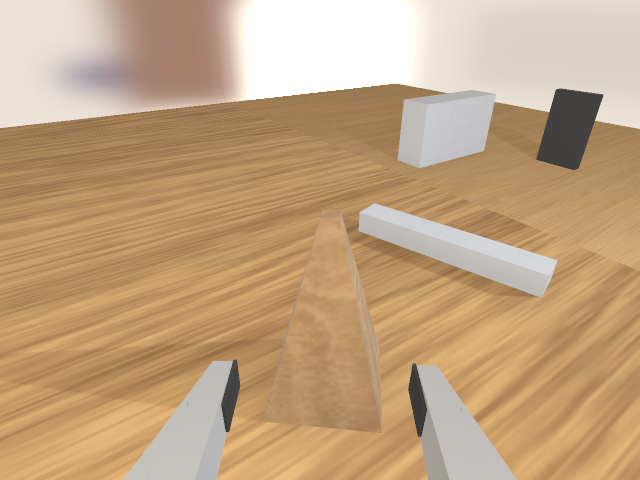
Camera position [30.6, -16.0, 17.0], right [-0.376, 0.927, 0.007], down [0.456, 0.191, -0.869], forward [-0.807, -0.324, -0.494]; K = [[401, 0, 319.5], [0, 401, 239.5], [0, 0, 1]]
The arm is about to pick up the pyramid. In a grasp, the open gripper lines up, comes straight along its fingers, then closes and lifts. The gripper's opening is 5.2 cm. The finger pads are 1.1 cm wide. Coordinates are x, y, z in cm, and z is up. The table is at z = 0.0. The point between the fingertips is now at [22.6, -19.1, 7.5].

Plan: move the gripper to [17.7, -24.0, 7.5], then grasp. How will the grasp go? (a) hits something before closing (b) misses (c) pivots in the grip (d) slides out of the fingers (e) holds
a

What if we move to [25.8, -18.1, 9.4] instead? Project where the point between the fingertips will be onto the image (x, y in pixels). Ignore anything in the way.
[311, 433]

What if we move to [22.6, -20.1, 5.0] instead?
[295, 416]

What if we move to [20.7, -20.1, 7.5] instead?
[317, 327]

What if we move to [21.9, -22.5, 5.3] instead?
[244, 375]
